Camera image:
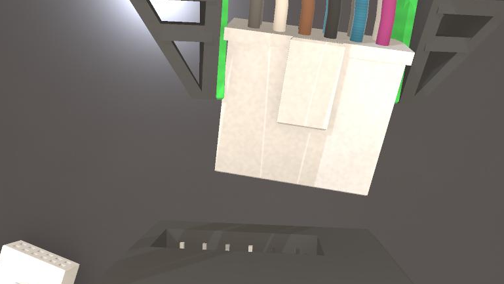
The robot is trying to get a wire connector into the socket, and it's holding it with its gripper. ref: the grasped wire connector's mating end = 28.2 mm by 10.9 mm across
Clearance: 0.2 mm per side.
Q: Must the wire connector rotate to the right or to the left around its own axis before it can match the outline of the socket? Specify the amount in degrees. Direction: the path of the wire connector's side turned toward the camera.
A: Right, 1°

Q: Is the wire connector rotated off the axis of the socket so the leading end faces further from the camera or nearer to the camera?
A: Further

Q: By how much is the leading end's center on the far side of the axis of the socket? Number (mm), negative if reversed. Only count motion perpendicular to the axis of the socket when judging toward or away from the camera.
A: 11

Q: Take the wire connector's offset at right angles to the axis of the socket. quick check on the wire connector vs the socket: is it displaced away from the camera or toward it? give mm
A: away from the camera, 11 mm

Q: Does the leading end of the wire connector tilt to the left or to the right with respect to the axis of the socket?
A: Left

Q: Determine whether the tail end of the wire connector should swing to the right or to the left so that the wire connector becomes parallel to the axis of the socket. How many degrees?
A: Left, 7°

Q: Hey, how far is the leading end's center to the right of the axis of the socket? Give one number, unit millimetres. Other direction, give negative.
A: 9

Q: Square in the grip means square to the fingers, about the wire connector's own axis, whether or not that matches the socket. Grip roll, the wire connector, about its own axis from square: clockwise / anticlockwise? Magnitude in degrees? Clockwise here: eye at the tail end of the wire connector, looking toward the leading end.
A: Clockwise, 15°

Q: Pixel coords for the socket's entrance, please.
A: (238, 240)

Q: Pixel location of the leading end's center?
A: (290, 170)

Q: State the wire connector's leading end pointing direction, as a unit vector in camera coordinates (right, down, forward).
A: [-0.11, 0.89, 0.45]

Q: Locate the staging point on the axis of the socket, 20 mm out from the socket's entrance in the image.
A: (240, 126)

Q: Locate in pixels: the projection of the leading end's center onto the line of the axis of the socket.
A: (239, 177)

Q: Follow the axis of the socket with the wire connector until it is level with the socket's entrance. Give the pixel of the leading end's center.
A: (288, 226)
